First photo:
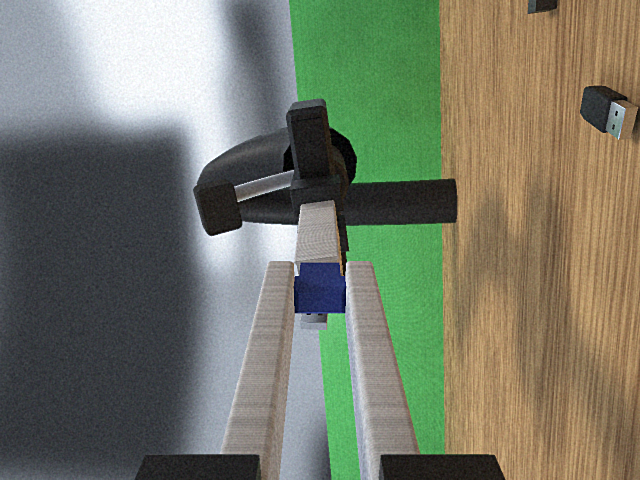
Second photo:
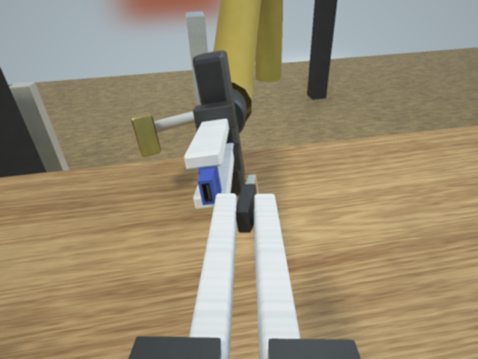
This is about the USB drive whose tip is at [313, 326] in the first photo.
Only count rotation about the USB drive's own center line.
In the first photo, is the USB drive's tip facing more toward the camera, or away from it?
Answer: Toward
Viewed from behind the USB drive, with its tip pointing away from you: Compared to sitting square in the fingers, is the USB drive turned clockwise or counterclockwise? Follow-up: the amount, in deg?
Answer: Counterclockwise, 8°
